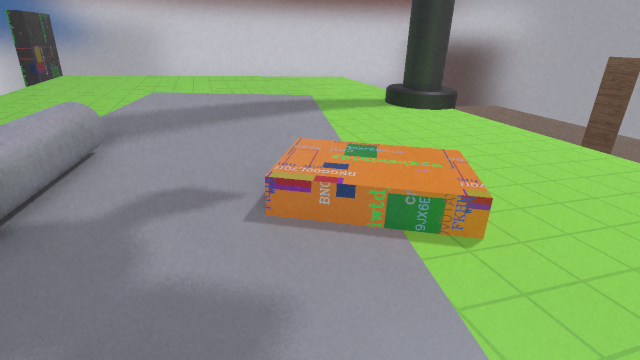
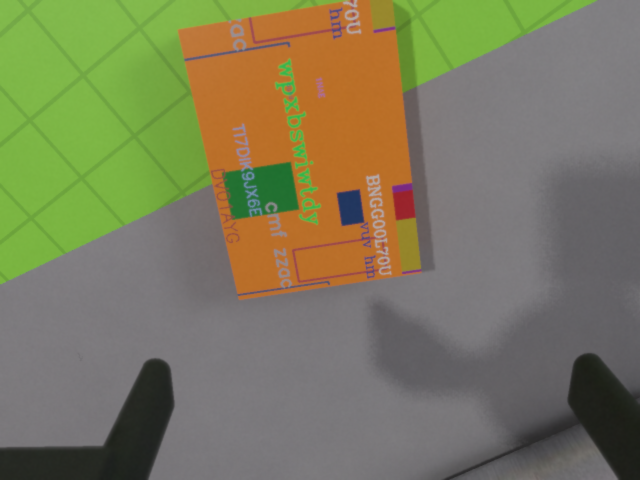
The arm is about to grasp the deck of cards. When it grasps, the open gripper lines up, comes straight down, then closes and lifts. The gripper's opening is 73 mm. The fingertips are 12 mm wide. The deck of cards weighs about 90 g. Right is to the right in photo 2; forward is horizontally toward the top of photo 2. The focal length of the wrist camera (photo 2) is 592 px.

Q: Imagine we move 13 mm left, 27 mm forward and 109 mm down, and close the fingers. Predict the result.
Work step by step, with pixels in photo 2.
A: Open fingertips: [200, 132] and [414, 130]
Their height above the table: 8 mm
Way in: clear.
The fingers overlap it by 11 mm from their tips.
Width at the pads: 66 mm
Once gripped, the pads press on it about 10° from head-on.
Weight: about 90 g
Center of mass: [308, 154], 8 mm horizontally from the middle of where it's gripped
The pads can hold that.
Answer: It's held firmly, and lifts cleanly.

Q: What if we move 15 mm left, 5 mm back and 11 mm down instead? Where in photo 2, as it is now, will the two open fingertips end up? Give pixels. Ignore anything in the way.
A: [114, 377] and [470, 372]

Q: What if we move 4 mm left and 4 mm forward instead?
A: [147, 366] and [547, 361]
